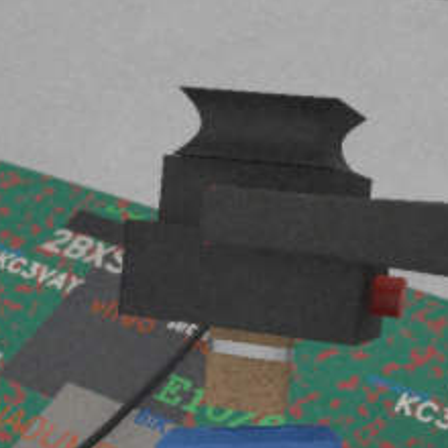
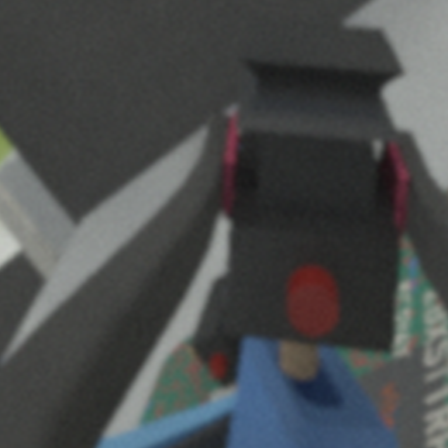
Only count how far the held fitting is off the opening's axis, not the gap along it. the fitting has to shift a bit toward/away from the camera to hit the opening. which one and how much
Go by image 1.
away, 2 mm
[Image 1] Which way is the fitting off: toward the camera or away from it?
Toward the camera, 2 mm.
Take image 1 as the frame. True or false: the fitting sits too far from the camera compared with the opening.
False
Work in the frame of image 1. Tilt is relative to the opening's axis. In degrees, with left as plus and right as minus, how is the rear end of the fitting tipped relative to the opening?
-8°
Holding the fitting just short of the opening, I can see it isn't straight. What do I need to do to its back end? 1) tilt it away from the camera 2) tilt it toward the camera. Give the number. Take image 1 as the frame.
1
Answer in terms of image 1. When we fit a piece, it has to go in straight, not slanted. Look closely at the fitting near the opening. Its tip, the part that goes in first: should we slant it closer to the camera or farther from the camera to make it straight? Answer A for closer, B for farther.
A
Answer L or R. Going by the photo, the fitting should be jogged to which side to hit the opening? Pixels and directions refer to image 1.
R
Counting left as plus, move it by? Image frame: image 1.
-2 mm
